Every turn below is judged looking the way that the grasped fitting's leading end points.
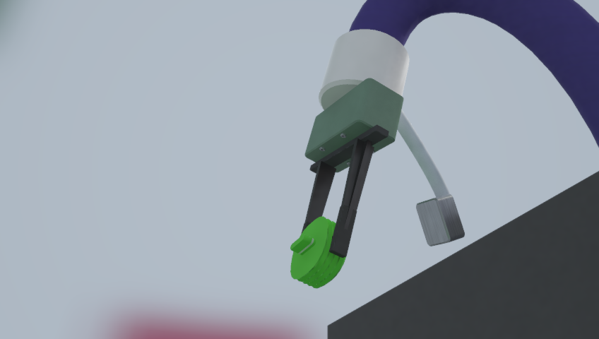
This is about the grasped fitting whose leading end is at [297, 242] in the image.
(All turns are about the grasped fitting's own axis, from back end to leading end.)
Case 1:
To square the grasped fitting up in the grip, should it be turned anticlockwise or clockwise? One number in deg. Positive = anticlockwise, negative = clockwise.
17
